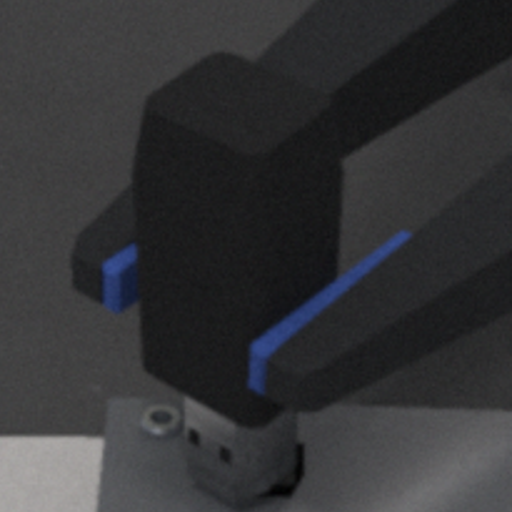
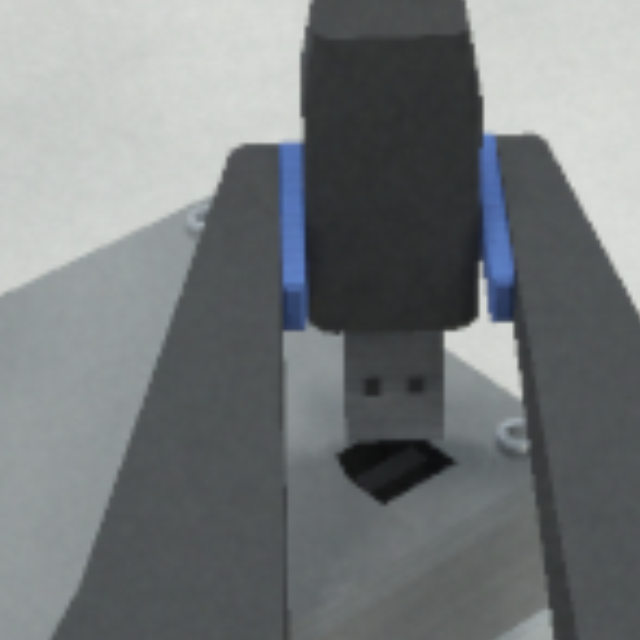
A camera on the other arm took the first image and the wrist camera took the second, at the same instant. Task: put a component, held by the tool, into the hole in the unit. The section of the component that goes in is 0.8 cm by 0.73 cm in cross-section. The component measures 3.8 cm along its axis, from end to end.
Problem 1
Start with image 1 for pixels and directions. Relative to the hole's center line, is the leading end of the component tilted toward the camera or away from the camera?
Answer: away
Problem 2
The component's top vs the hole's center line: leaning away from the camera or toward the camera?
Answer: toward
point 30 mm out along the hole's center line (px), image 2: (386,157)
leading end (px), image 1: (236,469)
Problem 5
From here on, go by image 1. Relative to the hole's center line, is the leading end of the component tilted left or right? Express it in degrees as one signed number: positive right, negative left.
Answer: 2
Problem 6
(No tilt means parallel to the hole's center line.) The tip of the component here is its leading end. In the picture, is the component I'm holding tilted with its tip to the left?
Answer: No
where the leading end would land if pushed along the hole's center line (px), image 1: (234,485)
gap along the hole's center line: 2.1 mm
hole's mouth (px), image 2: (391,461)
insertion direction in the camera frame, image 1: [0.01, 0.66, 0.75]
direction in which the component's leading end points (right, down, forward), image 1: [0.06, 0.63, 0.77]
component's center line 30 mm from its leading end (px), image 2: (389,99)
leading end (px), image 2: (392,416)
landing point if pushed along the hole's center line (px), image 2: (392,435)
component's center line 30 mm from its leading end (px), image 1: (237,190)
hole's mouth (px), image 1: (260,468)
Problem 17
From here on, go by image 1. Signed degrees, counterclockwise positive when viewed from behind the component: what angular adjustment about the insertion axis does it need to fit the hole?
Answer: +38
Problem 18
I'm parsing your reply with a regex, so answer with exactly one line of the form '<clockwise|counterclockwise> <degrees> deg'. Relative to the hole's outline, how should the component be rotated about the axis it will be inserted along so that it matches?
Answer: counterclockwise 38 deg
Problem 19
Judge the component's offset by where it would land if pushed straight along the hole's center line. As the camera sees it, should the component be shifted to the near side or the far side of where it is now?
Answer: the far side
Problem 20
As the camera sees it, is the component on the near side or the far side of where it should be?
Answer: the near side
